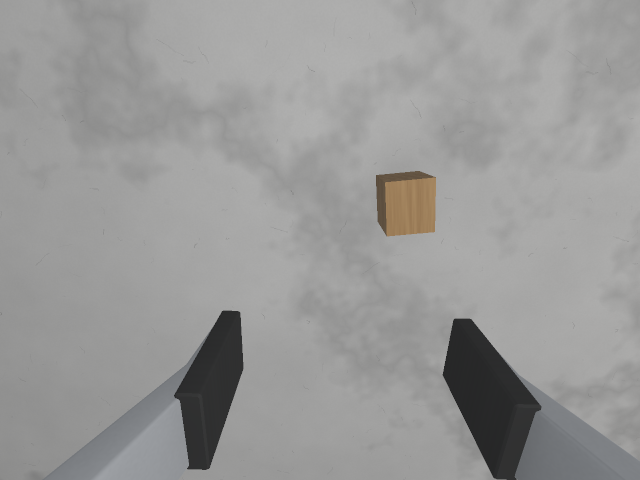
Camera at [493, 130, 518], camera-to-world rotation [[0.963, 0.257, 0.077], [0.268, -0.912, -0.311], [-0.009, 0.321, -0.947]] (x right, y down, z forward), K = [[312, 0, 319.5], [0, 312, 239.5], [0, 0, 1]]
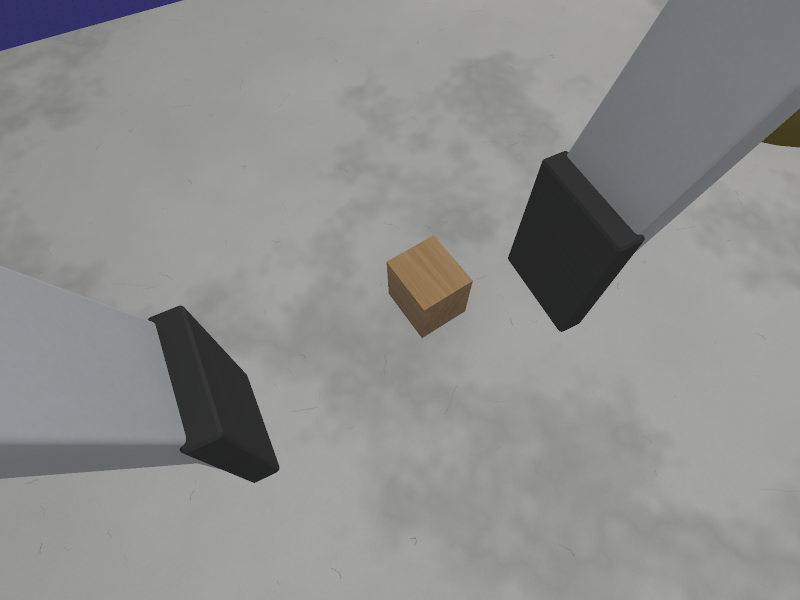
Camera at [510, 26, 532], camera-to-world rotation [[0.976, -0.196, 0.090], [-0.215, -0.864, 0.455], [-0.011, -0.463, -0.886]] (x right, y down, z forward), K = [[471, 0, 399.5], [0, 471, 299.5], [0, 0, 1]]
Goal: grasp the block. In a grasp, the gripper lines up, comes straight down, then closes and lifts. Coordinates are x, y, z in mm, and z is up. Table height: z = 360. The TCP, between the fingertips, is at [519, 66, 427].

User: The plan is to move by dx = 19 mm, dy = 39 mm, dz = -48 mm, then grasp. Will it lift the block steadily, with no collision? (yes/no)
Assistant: yes

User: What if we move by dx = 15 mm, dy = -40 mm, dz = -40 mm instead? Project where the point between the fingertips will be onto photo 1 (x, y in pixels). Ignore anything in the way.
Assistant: [345, 364]

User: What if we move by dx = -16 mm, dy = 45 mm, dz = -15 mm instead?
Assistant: [334, 200]

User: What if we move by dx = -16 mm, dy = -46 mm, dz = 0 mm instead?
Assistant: [271, 431]

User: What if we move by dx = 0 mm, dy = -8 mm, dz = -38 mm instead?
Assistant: [334, 306]

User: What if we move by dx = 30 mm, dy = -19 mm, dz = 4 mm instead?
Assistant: [409, 414]

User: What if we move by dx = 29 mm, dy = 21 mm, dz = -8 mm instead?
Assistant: [438, 301]
